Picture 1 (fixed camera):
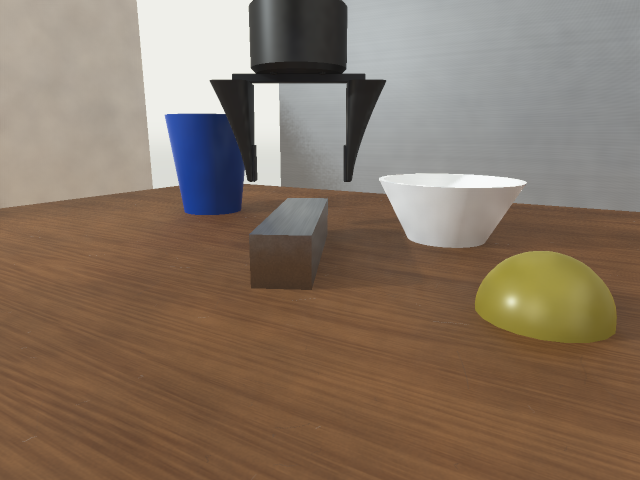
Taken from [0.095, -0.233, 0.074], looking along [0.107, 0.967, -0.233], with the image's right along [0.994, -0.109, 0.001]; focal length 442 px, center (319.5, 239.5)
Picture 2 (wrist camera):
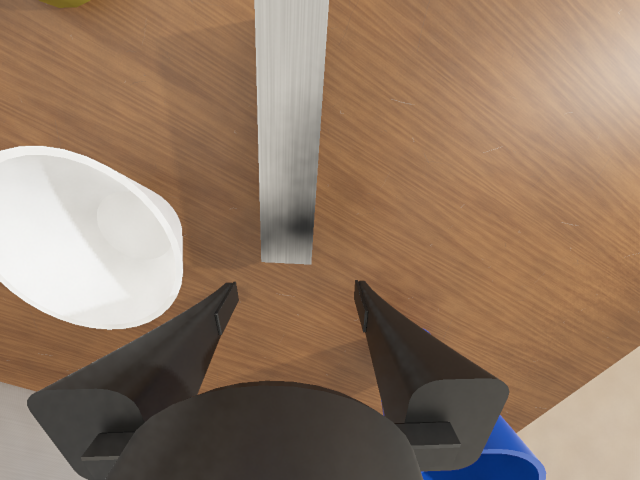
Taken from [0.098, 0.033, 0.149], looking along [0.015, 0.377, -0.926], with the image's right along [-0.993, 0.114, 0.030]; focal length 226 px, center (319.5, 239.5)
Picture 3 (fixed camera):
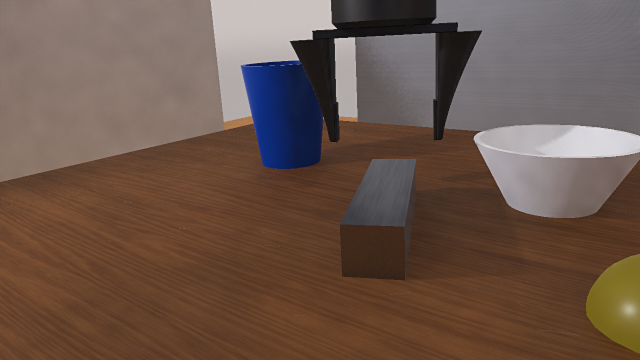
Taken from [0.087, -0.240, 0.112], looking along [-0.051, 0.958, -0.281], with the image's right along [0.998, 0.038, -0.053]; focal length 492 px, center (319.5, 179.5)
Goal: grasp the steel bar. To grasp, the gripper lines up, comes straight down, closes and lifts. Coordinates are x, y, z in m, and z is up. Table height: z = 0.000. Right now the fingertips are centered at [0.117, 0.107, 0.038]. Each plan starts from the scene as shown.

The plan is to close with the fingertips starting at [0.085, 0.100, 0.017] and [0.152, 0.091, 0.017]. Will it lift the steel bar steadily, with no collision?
No.

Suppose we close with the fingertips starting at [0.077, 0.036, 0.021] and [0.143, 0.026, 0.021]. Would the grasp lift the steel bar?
Yes

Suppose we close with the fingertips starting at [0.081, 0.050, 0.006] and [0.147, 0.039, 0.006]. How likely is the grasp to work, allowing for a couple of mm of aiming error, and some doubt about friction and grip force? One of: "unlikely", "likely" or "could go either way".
likely

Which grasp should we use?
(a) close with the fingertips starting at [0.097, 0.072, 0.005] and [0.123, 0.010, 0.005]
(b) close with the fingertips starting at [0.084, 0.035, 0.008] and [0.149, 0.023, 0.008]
(b)

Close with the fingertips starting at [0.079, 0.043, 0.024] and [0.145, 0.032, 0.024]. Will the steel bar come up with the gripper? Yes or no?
Yes

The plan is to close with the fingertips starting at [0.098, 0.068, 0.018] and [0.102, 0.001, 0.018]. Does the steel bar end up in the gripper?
No

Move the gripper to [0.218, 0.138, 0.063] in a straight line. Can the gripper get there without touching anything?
Yes

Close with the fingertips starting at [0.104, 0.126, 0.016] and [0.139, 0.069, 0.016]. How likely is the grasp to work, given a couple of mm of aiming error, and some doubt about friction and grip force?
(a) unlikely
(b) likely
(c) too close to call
a

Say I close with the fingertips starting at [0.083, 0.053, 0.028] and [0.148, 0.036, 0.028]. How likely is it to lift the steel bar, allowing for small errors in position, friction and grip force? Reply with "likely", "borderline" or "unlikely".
borderline

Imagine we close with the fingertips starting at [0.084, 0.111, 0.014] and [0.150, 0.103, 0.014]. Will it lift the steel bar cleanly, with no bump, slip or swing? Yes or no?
No
